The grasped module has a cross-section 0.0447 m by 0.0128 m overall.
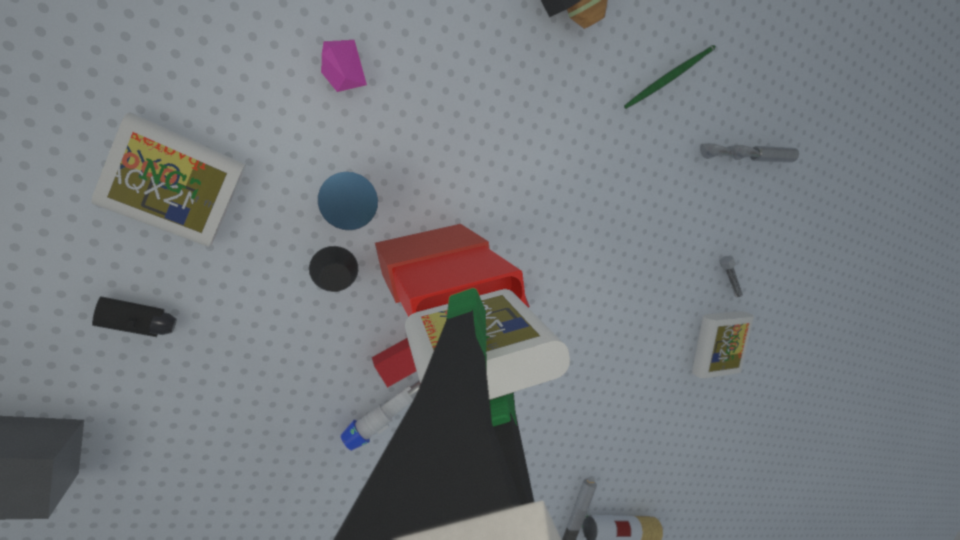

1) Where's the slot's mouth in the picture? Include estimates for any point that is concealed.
(471, 302)
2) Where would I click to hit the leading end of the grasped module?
(462, 316)
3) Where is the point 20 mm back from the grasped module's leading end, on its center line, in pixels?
(475, 336)
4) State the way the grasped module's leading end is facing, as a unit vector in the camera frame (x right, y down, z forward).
[-0.26, -0.29, 0.92]
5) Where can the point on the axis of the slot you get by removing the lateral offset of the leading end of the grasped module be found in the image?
(478, 310)
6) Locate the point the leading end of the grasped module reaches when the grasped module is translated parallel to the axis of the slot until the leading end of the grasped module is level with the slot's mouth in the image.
(455, 307)
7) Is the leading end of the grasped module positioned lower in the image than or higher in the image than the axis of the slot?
Lower
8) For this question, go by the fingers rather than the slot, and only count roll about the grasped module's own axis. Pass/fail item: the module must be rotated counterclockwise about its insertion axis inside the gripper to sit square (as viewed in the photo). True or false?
True
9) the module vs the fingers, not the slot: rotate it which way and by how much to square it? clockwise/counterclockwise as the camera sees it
counterclockwise, 12°
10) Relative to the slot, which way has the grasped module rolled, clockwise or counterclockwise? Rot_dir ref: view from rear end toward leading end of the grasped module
Counterclockwise
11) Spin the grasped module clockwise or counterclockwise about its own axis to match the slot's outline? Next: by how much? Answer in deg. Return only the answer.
2 deg clockwise
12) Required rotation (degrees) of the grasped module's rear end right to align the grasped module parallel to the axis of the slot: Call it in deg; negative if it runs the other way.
4
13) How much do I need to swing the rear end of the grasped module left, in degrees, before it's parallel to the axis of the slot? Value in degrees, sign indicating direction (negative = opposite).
-4
